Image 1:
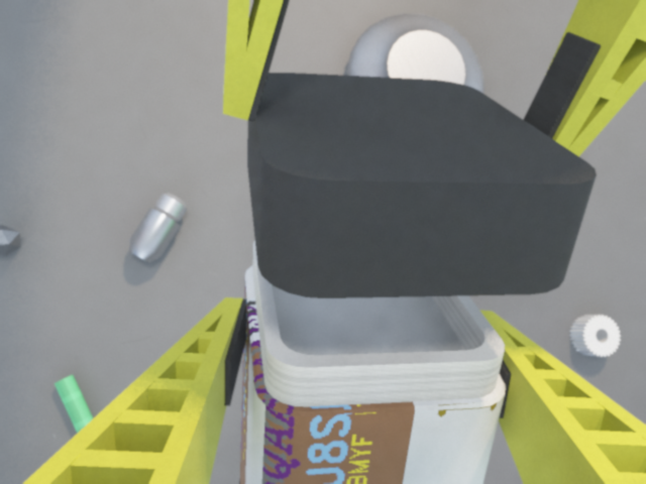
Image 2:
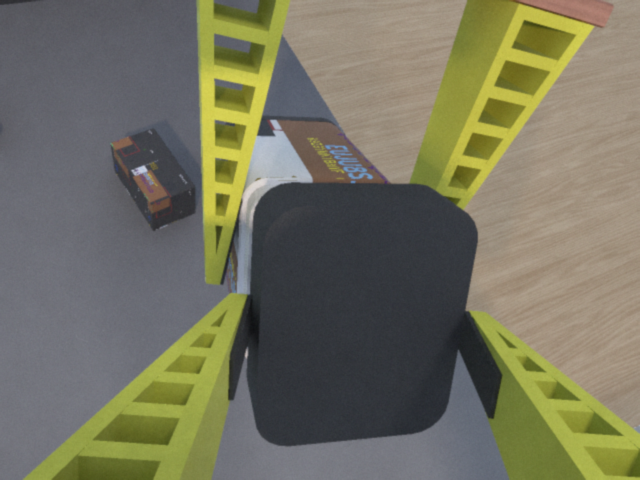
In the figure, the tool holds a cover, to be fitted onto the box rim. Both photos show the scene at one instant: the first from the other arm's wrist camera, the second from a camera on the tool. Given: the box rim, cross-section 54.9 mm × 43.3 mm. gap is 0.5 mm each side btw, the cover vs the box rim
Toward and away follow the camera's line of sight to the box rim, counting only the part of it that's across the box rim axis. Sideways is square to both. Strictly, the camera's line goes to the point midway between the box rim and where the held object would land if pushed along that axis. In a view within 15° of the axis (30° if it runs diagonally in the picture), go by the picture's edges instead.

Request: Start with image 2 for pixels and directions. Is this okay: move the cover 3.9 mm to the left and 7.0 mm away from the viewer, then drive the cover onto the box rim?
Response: No. Tilt the cover's back end 3° away from the viewer, pivoting on its leading end. Then make that move, and slide it straight on.
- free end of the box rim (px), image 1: (362, 285)
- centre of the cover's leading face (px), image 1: (381, 208)
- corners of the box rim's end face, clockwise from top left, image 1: (252, 232), (421, 232), (517, 359), (269, 369)
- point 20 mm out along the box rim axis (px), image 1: (372, 195)
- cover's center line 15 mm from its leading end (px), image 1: (392, 129)
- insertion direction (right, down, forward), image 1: [-0.08, 0.91, 0.40]
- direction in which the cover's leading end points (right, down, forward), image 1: [-0.08, 0.89, 0.45]
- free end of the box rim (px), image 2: (322, 284)
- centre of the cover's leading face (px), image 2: (344, 296)
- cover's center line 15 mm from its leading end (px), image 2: (362, 326)
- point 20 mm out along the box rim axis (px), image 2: (339, 322)
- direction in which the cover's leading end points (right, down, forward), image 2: [-0.23, -0.35, 0.91]
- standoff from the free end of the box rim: 20.5 mm
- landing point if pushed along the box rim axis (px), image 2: (326, 259)
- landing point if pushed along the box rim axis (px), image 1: (370, 304)
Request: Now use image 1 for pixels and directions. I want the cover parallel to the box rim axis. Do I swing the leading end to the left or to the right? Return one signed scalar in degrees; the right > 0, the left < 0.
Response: +1
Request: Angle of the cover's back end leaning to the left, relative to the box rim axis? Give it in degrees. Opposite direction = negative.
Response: -1
